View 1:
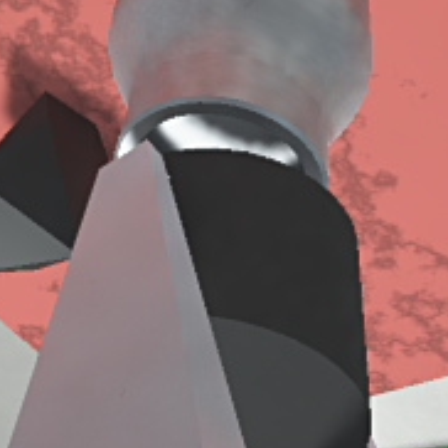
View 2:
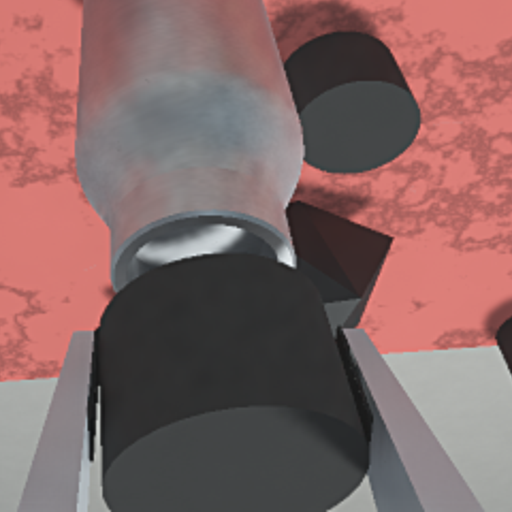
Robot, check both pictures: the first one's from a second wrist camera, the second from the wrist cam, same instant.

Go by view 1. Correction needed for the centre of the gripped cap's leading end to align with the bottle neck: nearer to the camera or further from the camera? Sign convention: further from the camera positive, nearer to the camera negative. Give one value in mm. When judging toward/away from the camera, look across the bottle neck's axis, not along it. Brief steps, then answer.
View 1: leading end at (223, 239), bottle neck at (218, 180)
View 2: leading end at (211, 326), bottle neck at (203, 275)
Let g be the gap along the axis, d the offset away from view 1's camera, and s the offset to the right in view 1
s ≈ 2.5 mm
In view 1 it looks 10.0 mm out along the axis: 0.76 g + 0.65 d - 0.01 s = 10.0
In view 2 it looks 0.4 mm across the axis (right is positive): 0.69 d + 0.72 s = 0.4
Solving: g = 14.9 mm, d = -2.0 mm
Answer: +2.0
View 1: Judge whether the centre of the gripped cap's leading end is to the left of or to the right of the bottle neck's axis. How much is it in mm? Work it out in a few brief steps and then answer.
Leading end at (223, 239), bottle neck at (218, 180)
Gap along the axis ≈ 15.0 mm
Pushed straight on, it lands at (231, 175)
Its miss has a component of 12.5 px to the right
Scale that way ≈ 5.01 px/mm
Offset = 12.5 / 5.01 = 2.5 mm
Answer: right, 2.5 mm
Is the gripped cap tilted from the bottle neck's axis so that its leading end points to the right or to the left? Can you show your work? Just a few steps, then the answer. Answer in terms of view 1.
Leading end at (223, 239)
10 mm back along its center line: (220, 288)
If it were straight, that would be at (217, 287)
The difference has a component of 2.5 px to the right
At about 5.76 px/mm, that's 2.5 / 5.76 = 0.4 mm
Its back end leans asin(0.4 / 10) = 2° that way, so its leading end points to the left
Answer: left
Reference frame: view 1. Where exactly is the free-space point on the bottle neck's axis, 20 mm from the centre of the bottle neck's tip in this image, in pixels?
(206, 267)
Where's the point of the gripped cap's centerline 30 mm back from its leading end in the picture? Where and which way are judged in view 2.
(236, 476)
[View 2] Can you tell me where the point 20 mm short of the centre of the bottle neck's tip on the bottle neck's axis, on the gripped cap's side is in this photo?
(212, 356)
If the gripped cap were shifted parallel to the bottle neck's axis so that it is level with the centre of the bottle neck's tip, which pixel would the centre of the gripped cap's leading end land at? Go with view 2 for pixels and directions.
(204, 266)
